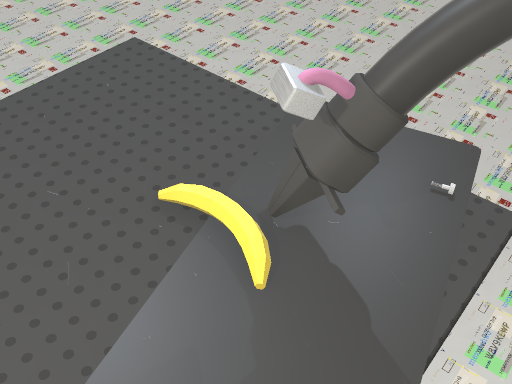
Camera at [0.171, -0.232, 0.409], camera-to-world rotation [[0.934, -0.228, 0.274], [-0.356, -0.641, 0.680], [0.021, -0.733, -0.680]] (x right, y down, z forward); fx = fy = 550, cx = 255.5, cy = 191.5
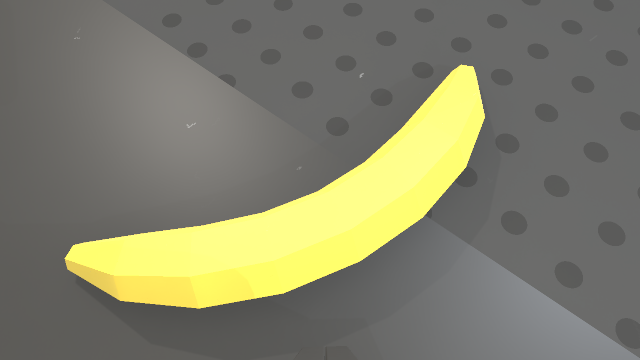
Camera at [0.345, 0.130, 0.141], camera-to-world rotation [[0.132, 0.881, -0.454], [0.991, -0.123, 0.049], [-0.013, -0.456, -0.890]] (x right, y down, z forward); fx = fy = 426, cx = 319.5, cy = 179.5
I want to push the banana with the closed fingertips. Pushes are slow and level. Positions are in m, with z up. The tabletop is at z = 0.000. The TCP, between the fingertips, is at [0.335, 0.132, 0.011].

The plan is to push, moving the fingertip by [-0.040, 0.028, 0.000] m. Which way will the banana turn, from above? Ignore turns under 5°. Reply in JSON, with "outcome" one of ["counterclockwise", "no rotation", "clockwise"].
{"outcome": "counterclockwise"}

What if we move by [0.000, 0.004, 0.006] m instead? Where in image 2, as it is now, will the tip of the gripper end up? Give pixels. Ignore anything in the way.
[339, 350]
